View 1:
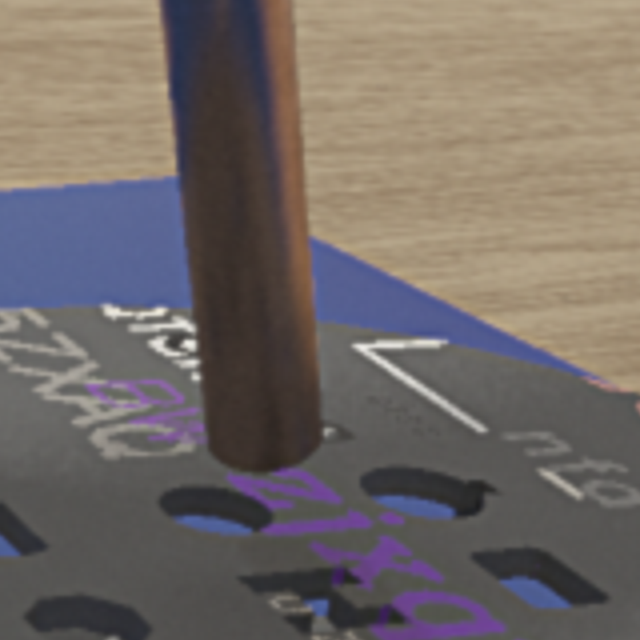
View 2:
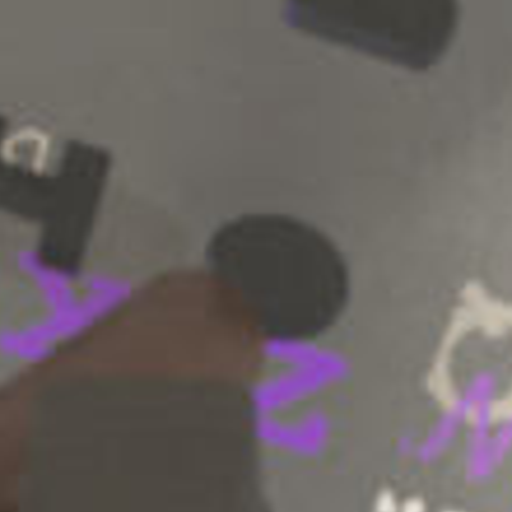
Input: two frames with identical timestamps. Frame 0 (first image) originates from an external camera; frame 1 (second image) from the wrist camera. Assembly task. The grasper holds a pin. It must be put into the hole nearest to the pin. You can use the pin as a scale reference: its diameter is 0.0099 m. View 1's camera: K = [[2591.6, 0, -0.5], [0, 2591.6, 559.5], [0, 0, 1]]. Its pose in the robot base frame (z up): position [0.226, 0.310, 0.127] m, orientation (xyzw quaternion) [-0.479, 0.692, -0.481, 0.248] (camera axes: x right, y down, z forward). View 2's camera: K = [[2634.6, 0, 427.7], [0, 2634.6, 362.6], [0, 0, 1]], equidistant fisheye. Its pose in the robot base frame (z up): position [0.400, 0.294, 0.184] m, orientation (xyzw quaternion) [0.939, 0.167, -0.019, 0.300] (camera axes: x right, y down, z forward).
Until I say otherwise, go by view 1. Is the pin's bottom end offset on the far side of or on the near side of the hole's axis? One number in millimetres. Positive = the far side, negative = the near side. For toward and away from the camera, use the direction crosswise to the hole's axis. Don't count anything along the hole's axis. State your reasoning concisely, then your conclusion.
View 1: leading end at (264, 436), hole at (216, 509)
View 2: leading end at (190, 343), hole at (274, 279)
Let g be the gap along the axis, d the offset away from view 1's camera, and s the offset to the right in view 1
s ≈ 3.0 mm
In view 1 it looks 6.7 mm out along the axis: 0.92 g + 0.39 d = 6.7
In view 2 it looks -3.7 mm across the axis (right is positive): 0.83 d - 0.55 s = -3.7
Solving: g = 8.3 mm, d = -2.5 mm
=> -2.5
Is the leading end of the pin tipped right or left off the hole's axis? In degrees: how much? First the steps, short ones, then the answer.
Leading end at (264, 436)
30 mm back along its center line: (237, 129)
If it were straight, that would be at (325, 86)
The difference has a component of 78.9 px left
At about 12.88 px/mm, that's 78.9 / 12.88 = 6.1 mm
Its tail end leans asin(6.1 / 30) = 12° that way, so its leading end points right
=> Right, 12°
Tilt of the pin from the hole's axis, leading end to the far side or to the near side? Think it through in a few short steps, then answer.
If it were straight, the pin would be seen about 69° from end-on
It's seen about 52° from end-on
Its tail end leans 69 - 52 = 17° to the near side, so its leading end points to the far side
=> Far side
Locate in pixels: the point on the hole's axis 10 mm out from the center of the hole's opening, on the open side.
(234, 401)
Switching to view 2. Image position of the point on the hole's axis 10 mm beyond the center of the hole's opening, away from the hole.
(245, 363)
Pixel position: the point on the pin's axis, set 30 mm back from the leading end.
(53, 460)
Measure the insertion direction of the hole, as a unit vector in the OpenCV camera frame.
[0.14, -0.56, 0.82]
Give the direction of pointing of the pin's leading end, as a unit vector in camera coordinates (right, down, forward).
[0.16, -0.21, 0.96]
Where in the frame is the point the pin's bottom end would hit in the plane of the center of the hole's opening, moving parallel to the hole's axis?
(217, 274)
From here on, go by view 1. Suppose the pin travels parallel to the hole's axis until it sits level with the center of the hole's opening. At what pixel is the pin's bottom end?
(249, 525)
